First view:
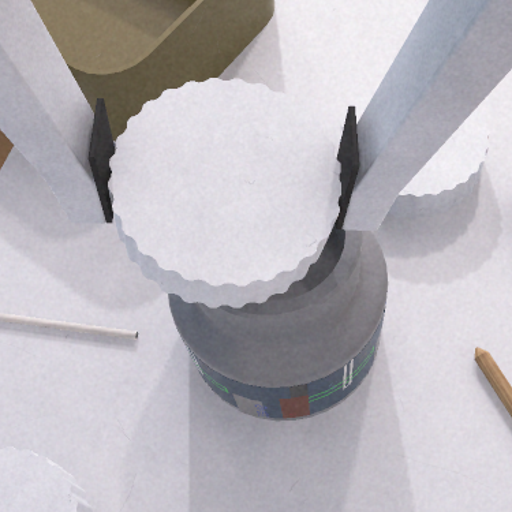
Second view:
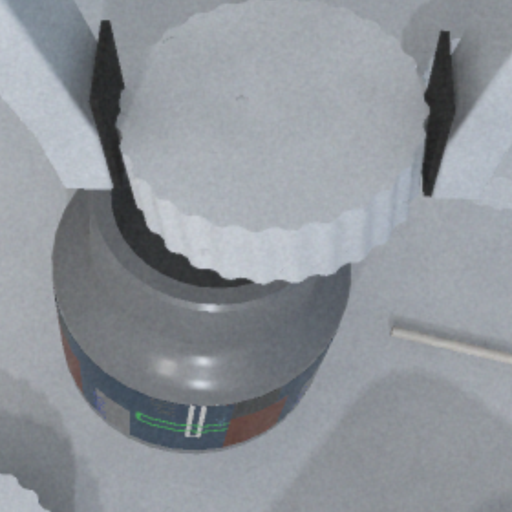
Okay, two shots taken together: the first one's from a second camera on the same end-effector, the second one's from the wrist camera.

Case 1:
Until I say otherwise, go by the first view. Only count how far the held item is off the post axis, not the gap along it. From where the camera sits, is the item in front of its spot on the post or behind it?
behind
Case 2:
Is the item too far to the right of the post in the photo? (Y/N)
N
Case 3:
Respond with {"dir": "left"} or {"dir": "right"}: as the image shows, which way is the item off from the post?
{"dir": "left"}
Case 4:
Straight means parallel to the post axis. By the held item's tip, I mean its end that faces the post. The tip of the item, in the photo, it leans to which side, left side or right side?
left
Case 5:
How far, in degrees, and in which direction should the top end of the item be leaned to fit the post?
9° to the left
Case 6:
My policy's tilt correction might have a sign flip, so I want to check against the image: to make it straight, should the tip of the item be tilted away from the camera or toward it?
The tip should be tilted toward the camera.
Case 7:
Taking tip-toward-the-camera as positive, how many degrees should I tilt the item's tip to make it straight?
8 degrees
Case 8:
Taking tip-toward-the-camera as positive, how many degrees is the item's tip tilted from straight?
-8 degrees
